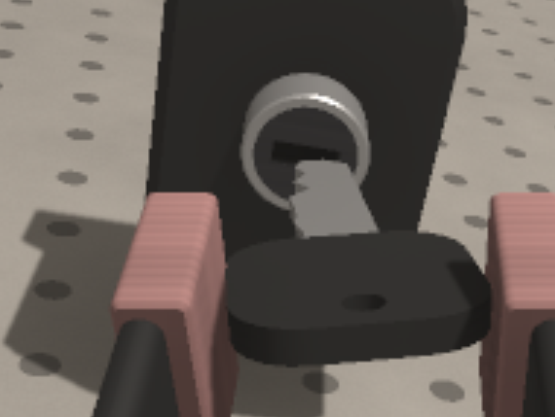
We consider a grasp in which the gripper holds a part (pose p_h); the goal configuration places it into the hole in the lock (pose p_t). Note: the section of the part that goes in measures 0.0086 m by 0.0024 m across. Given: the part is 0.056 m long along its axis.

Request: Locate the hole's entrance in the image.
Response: (305, 156)
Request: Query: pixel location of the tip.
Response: (312, 169)
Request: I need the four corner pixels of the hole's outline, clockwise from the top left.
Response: (274, 140), (341, 151), (336, 172), (270, 161)
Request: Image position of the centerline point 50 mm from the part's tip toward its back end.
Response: (361, 313)
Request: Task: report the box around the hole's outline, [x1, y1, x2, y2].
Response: [270, 140, 341, 172]
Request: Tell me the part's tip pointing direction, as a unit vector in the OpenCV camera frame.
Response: [-0.16, -0.37, 0.91]
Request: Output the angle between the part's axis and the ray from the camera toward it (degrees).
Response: 16°
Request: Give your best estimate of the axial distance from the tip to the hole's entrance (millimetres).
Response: 8 mm
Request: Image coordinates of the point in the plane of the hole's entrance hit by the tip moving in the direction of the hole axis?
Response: (312, 145)
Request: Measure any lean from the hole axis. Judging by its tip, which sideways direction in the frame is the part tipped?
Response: Left
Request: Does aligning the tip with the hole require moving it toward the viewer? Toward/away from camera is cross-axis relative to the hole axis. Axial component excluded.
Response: No
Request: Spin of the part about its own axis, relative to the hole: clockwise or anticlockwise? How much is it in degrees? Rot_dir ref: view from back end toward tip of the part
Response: Anticlockwise, 12°
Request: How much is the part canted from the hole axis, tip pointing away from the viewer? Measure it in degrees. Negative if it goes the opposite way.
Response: 10
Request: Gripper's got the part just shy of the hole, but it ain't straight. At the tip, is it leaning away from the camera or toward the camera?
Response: Away
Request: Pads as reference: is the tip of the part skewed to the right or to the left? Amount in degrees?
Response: Left, 9°
